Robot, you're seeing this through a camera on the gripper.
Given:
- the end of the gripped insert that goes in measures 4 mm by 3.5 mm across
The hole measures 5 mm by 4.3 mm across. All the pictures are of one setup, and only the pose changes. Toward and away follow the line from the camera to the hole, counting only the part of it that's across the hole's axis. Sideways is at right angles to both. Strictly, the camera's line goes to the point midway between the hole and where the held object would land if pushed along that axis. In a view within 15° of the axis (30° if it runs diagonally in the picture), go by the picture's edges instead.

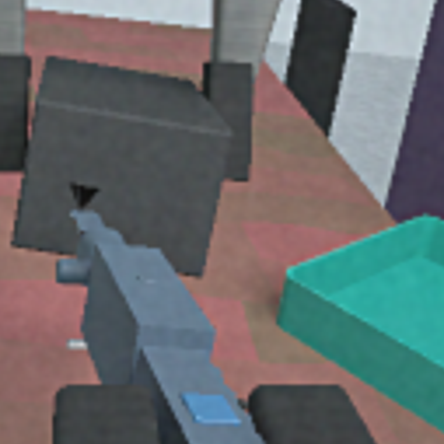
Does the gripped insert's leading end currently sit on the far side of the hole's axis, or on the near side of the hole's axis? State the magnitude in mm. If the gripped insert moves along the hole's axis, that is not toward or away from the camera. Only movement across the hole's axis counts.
1.1 mm to the far side
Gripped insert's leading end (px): [82, 218]

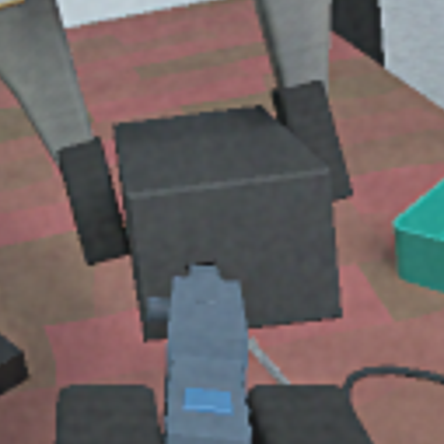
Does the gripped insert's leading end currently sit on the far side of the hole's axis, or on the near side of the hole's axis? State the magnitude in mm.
1.4 mm to the near side
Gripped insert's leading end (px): [203, 272]

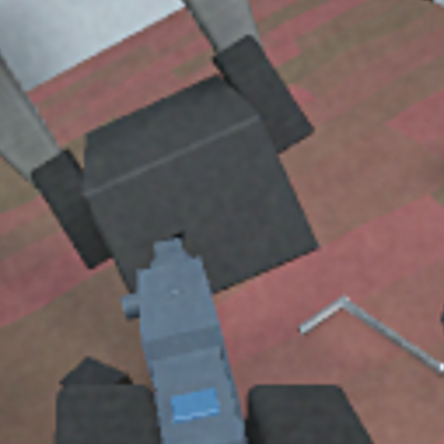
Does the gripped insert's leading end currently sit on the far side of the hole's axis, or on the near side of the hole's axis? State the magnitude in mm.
3.4 mm to the near side
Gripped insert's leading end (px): [168, 247]

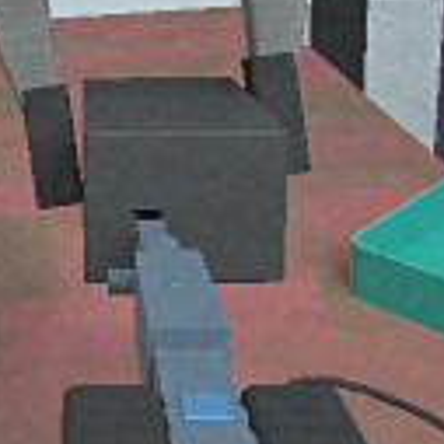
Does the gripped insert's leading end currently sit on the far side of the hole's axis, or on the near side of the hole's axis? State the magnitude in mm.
0.0 mm
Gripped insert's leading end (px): [150, 227]

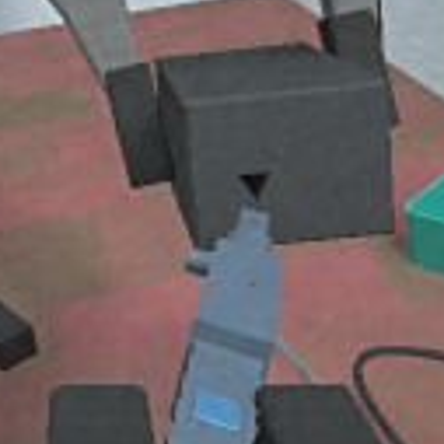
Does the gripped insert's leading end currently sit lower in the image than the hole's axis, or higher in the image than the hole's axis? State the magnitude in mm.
3.3 mm lower
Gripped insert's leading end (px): [253, 217]

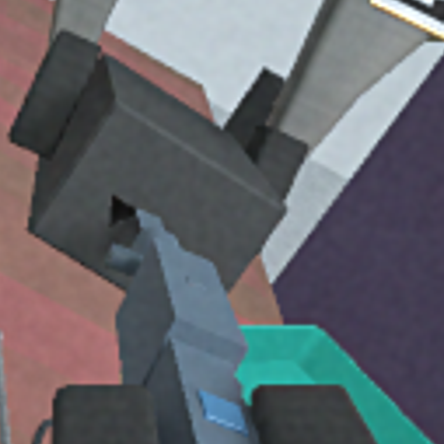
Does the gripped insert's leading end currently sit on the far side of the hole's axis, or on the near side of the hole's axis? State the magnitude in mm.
2.0 mm to the far side
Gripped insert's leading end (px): [145, 219]

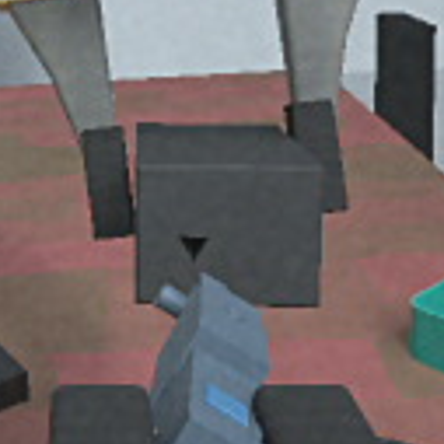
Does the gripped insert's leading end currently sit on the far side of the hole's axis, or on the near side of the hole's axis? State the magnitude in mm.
1.2 mm to the far side
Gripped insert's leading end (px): [209, 284]

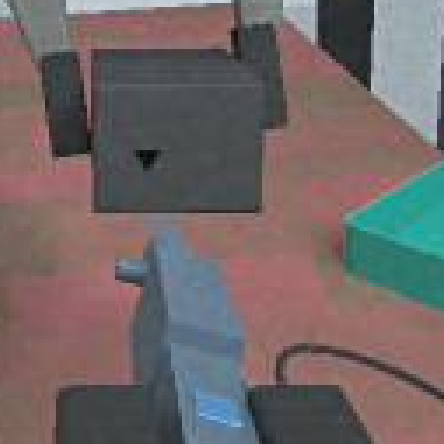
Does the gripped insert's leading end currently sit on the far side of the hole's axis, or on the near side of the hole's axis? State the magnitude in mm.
2.5 mm to the far side
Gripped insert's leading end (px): [159, 227]
